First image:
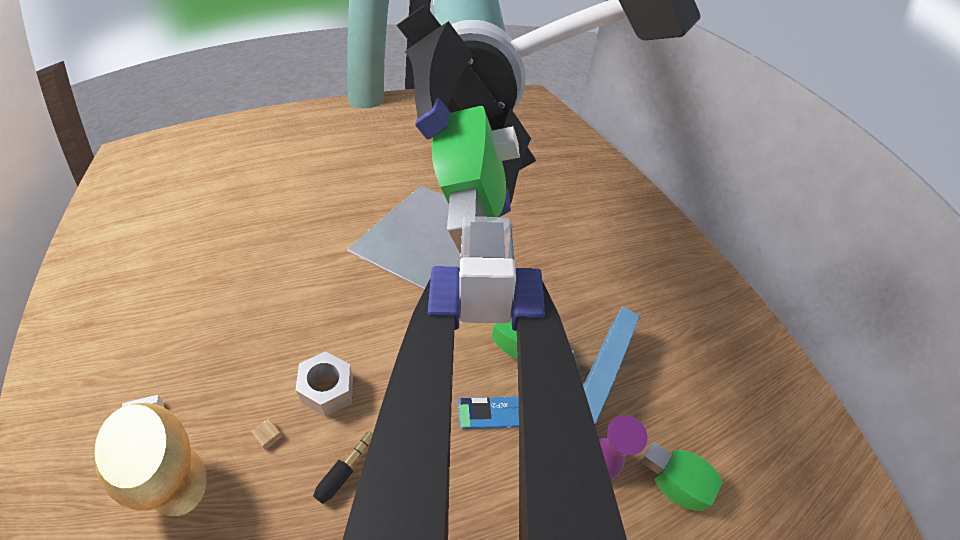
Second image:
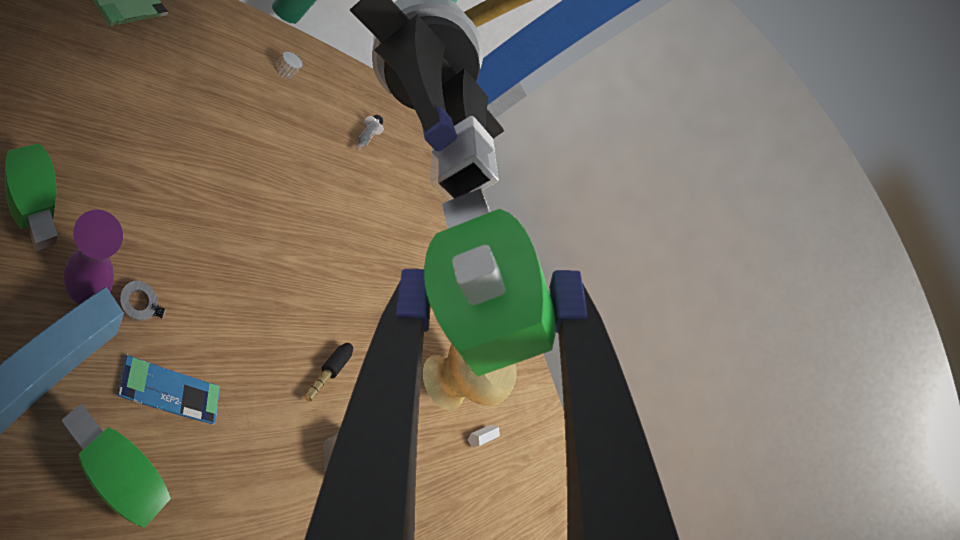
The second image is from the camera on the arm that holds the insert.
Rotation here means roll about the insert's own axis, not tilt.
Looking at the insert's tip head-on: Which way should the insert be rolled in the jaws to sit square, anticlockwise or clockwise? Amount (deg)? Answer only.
anticlockwise, 19°
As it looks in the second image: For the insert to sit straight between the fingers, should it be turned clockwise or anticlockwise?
clockwise
